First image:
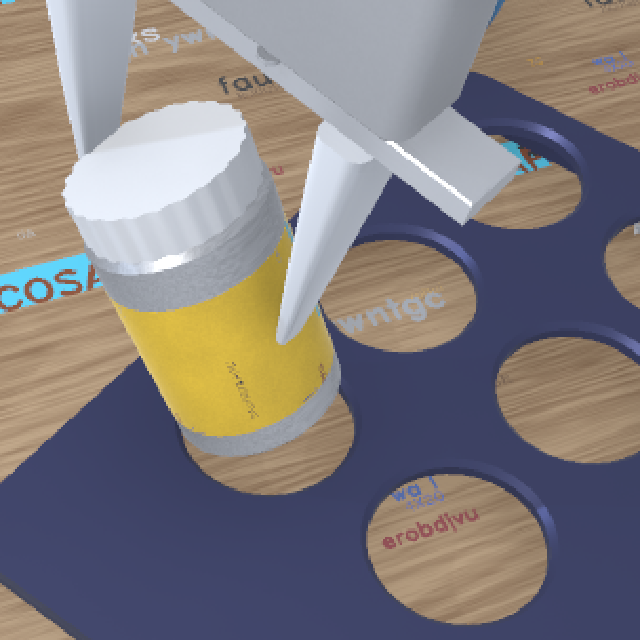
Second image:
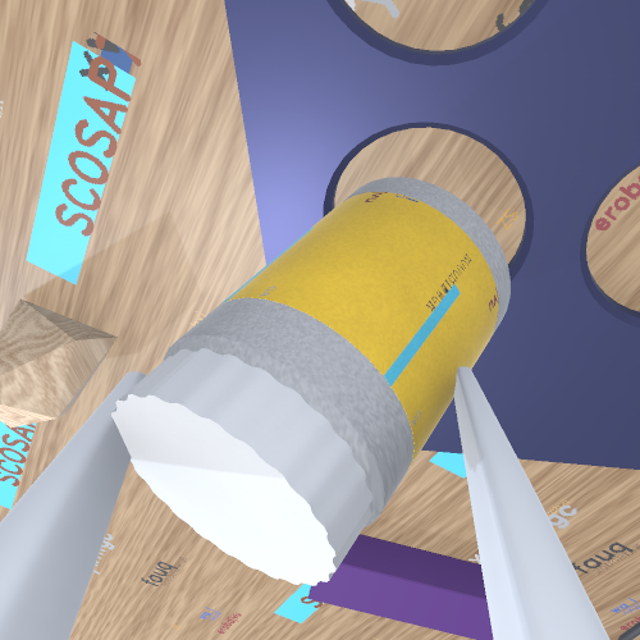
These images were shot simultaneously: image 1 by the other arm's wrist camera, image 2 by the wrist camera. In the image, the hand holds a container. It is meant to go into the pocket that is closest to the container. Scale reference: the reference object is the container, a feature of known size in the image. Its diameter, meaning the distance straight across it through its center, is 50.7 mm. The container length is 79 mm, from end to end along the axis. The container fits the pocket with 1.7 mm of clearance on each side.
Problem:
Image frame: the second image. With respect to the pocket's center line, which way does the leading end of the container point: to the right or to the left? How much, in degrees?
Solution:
Right, 20.2°
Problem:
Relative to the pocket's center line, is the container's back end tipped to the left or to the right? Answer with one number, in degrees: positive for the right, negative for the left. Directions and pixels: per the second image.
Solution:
-20.2
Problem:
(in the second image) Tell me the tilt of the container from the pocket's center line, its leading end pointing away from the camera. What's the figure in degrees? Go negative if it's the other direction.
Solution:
-7.3
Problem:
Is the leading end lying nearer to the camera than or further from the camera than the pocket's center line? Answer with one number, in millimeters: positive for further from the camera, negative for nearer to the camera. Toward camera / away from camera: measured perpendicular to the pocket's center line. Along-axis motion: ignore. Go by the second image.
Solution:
4
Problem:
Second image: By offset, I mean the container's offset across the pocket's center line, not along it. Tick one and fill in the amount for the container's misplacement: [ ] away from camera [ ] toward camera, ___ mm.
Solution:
Away from camera, 4 mm
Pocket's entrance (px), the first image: (268, 418)
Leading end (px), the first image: (260, 398)
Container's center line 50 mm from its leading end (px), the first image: (198, 259)
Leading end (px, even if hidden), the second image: (421, 265)
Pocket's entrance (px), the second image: (426, 228)
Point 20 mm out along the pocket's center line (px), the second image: (419, 266)
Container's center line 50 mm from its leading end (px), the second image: (314, 389)
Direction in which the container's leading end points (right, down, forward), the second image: [0.46, -0.60, 0.65]
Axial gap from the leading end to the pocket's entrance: 13 mm
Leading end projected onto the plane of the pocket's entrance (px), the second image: (426, 240)
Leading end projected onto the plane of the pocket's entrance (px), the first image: (260, 425)
